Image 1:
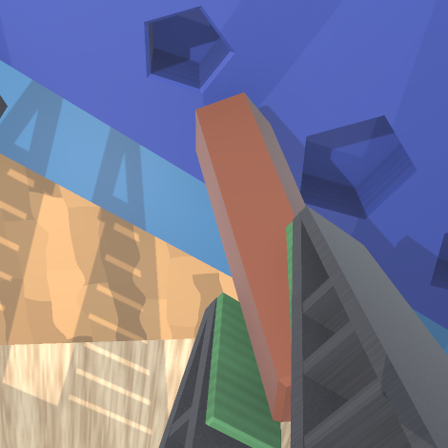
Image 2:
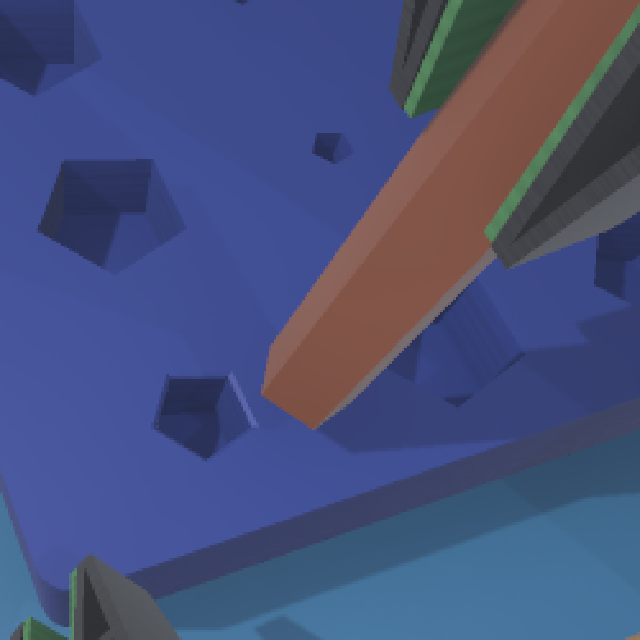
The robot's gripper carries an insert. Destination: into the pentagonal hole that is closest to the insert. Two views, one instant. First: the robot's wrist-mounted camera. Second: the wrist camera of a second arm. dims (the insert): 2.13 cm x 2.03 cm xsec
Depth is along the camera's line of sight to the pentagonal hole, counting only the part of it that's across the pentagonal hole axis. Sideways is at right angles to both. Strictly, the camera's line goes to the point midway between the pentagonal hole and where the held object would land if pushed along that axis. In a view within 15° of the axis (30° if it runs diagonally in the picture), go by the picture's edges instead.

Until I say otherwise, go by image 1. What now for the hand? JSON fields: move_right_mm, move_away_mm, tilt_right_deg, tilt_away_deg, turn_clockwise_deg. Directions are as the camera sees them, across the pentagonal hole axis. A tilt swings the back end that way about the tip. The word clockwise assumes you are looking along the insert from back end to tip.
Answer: {"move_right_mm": -10.2, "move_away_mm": -16.6, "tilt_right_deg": -9, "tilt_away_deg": -7, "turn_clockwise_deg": 1}
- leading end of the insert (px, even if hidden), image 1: (228, 125)
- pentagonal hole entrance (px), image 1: (186, 51)
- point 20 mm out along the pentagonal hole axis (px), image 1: (185, 85)
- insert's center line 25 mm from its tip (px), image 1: (250, 185)
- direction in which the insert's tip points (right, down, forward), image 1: [-0.26, -0.68, 0.68]
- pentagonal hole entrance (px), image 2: (203, 411)
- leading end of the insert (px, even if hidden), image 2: (301, 387)
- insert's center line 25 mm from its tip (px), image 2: (369, 308)
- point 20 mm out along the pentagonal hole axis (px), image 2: (222, 362)
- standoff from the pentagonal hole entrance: 10.1 mm
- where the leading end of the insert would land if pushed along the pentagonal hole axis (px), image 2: (287, 411)
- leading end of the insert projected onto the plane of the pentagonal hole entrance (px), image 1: (226, 107)
